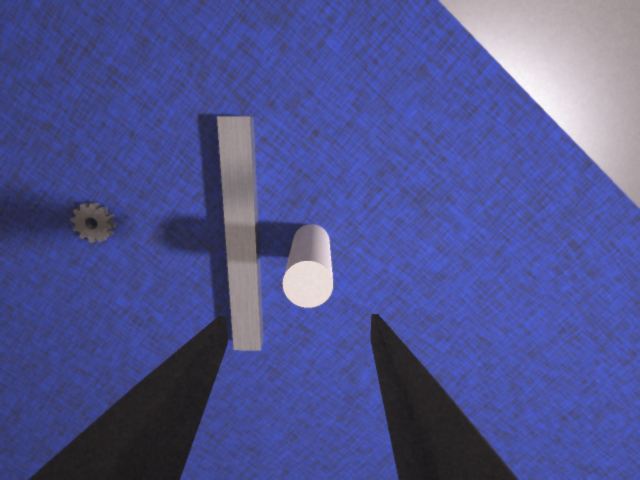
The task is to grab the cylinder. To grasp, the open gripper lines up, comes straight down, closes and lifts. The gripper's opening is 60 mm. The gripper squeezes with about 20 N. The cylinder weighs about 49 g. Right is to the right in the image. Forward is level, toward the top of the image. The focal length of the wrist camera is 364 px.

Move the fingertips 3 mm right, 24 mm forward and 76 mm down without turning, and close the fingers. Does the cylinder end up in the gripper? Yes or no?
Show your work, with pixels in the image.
Open fingertips: [260, 228] and [360, 227]
Their height above the table: 64 mm
Way in: clear.
Between the pads: nothing. They close 6 mm to the side of it.
Answer: No

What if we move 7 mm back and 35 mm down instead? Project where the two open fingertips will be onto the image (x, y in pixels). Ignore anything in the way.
[244, 306] and [361, 304]

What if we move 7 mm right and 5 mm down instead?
[246, 323] and [385, 321]

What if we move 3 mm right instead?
[234, 329] and [378, 327]

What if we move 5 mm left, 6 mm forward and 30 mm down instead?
[230, 287] and [352, 285]
